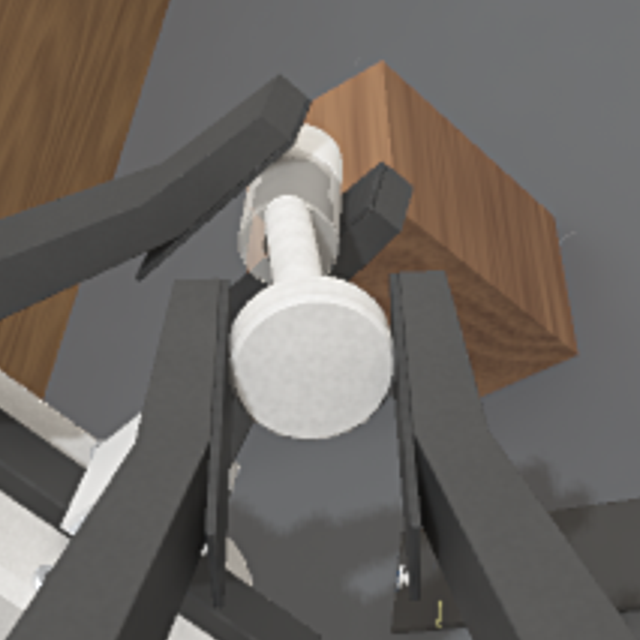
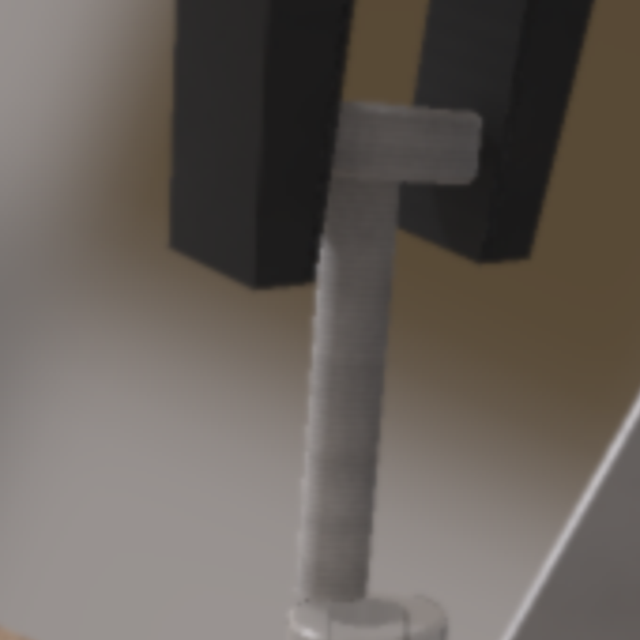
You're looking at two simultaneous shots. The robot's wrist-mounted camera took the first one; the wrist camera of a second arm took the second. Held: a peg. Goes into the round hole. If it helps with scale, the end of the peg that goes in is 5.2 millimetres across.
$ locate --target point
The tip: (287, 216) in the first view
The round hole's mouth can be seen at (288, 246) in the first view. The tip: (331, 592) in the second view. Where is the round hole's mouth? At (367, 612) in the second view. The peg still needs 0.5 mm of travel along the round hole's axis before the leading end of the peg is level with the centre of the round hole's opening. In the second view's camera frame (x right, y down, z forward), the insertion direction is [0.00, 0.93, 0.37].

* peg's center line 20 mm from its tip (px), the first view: (301, 298)
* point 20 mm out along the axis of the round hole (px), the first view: (278, 332)
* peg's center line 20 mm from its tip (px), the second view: (352, 318)
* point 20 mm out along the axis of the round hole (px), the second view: (365, 337)
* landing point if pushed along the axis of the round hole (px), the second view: (331, 598)
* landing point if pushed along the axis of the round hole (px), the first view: (287, 214)
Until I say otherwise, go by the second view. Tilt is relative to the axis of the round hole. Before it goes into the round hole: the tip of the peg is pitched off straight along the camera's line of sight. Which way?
Toward the lens
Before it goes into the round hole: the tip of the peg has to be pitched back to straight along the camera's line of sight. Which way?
Away from the lens
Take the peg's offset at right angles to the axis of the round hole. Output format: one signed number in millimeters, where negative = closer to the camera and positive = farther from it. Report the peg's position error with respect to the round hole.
3
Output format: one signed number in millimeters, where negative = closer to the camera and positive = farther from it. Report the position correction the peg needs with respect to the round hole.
-3
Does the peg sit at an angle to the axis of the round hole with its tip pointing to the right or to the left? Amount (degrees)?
left, 5°
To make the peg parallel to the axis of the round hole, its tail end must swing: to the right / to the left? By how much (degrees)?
left, 5°
